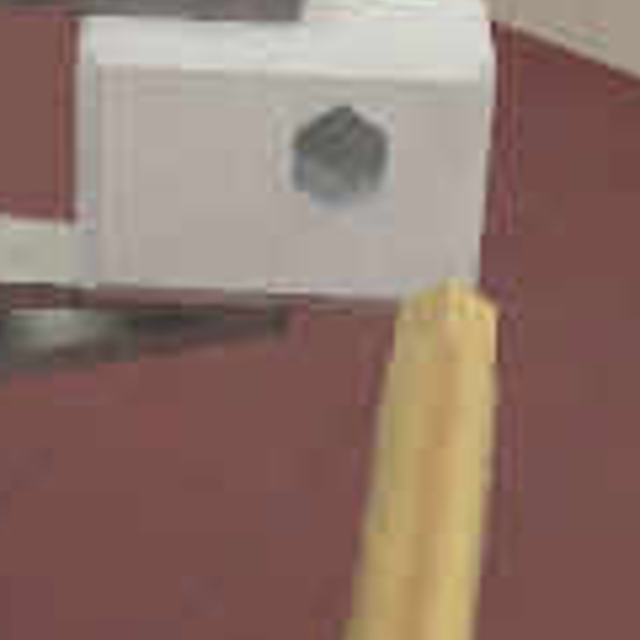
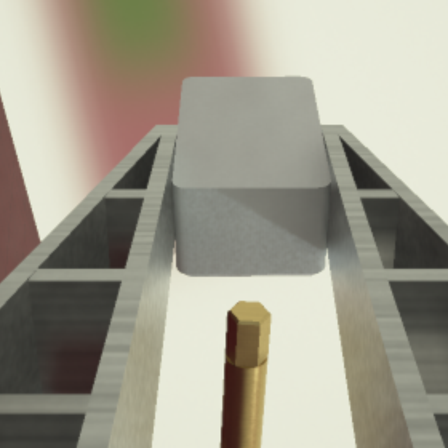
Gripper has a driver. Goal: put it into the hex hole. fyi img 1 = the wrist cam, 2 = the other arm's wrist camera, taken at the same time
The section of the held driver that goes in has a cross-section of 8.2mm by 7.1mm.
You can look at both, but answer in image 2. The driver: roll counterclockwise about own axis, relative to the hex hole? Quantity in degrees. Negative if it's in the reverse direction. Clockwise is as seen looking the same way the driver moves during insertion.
2
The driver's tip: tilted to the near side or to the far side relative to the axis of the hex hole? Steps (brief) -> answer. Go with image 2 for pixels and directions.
Tip at (249, 311)
30 mm back along its center line: (241, 434)
If it were straight, that would be at (248, 424)
The difference has a component of 10.5 px to the near side
At about 3.85 px/mm, that's 10.5 / 3.85 = 2.7 mm
Its rear end leans asin(2.7 / 30) = 5° that way, so its tip points to the far side
=> far side
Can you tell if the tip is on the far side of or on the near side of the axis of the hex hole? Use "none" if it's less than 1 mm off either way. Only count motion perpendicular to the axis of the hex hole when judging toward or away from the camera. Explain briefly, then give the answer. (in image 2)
Image 2: tip at (249, 311), hex hole at (261, 200)
Image 1: tip at (447, 330), hex hole at (339, 160)
Let g be the gap along the axis, d the offset away from image 2's camera, and s the offset to the right in image 2
s ≈ -1.8 mm
In image 2 it looks 20.4 mm out along the axis: 0.83 g - 0.55 d = 20.4
In image 1 it looks 7.5 mm across the axis (right is positive): 1.0 d + 0.07 s = 7.5
Solving: g = 29.6 mm, d = 7.6 mm
=> far side
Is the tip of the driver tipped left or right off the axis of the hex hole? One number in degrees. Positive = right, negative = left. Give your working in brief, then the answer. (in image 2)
Tip at (249, 311)
30 mm back along its center line: (241, 434)
If it were straight, that would be at (248, 424)
The difference has a component of 6.7 px left
At about 4.97 px/mm, that's 6.7 / 4.97 = 1.3 mm
Its rear end leans asin(1.3 / 30) = 2° that way, so its tip points right
=> 2
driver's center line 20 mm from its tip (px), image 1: (432, 457)
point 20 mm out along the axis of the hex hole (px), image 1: (342, 254)
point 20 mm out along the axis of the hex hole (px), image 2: (259, 298)
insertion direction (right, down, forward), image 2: [0.00, -0.85, -0.53]
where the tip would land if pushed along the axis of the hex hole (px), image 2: (250, 175)
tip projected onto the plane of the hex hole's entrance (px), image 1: (433, 185)
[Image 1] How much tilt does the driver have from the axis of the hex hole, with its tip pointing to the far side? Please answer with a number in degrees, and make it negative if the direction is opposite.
-2
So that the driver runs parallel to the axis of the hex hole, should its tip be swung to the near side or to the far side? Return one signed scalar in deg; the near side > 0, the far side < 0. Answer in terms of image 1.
-2
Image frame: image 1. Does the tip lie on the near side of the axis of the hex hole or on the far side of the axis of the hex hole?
far side
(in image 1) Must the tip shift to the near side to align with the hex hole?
yes
